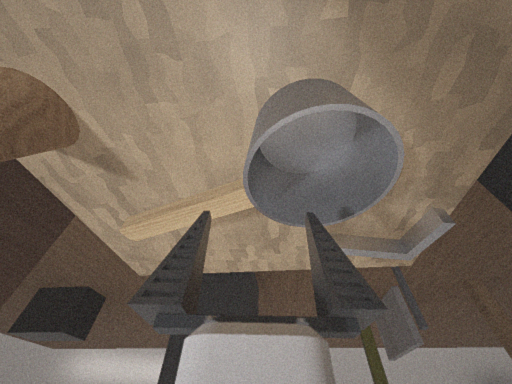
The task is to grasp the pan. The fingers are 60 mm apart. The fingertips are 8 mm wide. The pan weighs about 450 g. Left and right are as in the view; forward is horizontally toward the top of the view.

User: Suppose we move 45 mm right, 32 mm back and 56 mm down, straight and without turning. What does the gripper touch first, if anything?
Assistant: The pan

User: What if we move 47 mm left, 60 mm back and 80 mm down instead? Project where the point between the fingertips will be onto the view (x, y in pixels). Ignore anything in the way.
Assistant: (215, 194)

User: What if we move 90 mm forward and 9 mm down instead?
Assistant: (260, 42)
